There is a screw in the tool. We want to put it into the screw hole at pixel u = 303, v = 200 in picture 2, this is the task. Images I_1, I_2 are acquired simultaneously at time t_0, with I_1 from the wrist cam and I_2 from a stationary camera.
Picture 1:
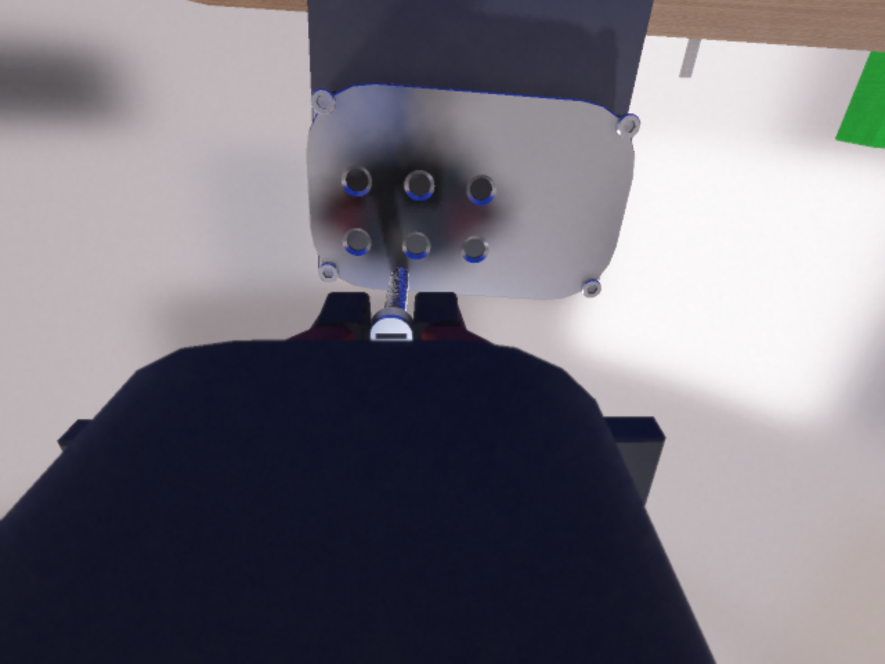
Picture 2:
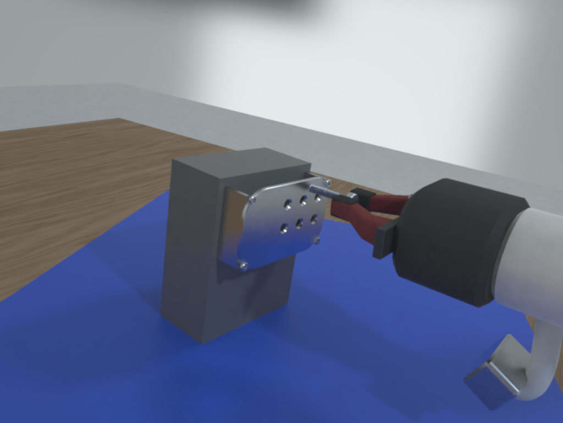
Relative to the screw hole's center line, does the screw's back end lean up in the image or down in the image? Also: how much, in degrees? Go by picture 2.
up, 3°

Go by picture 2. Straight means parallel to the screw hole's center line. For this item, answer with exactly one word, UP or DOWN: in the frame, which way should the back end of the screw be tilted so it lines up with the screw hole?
DOWN

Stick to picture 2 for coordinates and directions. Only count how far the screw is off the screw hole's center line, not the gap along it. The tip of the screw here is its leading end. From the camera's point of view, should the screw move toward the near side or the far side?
Toward the near side.

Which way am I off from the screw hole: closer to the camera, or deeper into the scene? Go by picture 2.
Deeper into the scene.

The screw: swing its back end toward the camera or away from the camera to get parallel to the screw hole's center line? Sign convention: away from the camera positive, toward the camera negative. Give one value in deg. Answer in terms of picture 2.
1
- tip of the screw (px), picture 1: [400, 275]
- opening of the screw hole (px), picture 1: [416, 245]
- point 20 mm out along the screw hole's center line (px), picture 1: [414, 268]
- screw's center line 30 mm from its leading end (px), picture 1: [393, 322]
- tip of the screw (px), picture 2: [311, 188]
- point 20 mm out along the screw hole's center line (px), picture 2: [325, 209]
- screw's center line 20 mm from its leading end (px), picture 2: [333, 195]
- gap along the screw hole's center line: 2 mm
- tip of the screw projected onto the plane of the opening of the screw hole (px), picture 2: [309, 187]
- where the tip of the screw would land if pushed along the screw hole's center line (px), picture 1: [400, 273]

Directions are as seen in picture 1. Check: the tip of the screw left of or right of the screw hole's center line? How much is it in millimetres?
left, 4 mm

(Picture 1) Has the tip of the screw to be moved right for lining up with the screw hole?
yes
